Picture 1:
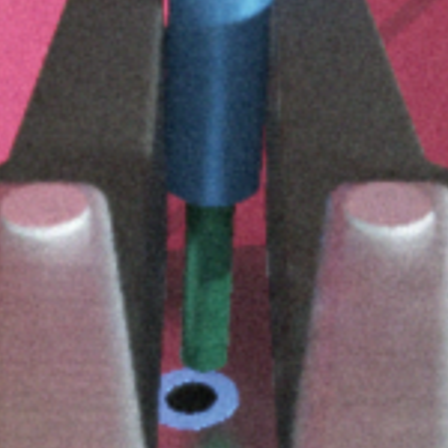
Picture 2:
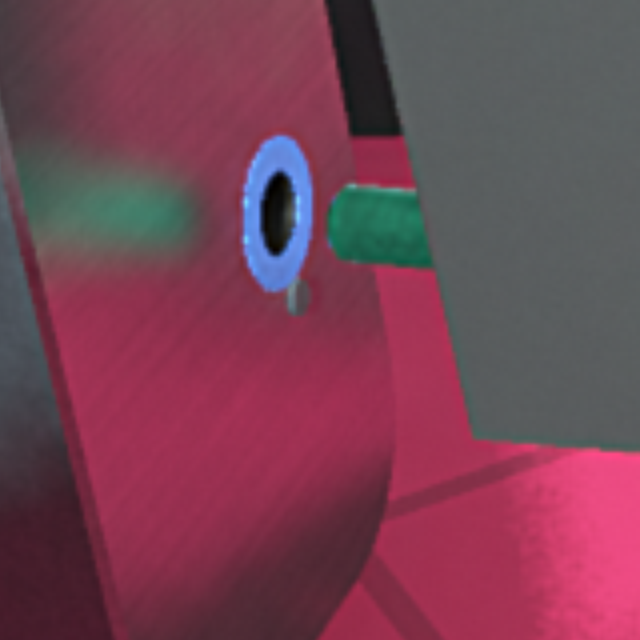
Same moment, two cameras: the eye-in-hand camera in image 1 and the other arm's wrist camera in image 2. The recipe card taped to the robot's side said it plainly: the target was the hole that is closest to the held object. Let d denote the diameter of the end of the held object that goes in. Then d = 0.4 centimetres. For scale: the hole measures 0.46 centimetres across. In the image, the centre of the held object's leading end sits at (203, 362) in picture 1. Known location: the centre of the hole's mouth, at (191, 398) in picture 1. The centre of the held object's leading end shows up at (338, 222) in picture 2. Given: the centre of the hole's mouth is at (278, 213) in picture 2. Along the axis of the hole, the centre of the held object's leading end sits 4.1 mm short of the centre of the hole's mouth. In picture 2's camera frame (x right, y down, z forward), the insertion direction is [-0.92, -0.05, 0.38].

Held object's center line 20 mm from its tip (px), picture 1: (212, 158)
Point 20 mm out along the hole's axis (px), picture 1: (179, 199)
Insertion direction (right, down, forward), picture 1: [0.03, 0.86, 0.51]
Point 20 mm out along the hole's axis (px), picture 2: (637, 232)
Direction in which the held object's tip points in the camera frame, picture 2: [-0.89, -0.08, 0.44]
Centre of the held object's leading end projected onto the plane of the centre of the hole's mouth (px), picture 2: (267, 218)
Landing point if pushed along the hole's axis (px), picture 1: (204, 400)
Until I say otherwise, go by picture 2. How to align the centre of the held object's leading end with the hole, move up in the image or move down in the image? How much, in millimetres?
0.3 mm up
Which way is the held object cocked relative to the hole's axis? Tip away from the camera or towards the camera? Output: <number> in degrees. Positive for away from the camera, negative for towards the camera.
+4
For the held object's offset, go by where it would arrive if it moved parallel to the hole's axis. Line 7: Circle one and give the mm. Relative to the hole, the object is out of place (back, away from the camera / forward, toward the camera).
Forward, toward the camera, 1.2 mm
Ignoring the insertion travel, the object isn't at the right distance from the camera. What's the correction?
Move it farther from the camera.
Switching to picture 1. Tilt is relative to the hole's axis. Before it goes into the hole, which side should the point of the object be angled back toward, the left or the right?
It should be angled back toward the right.
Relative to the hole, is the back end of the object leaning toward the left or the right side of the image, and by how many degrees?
Toward the right side, 4 degrees
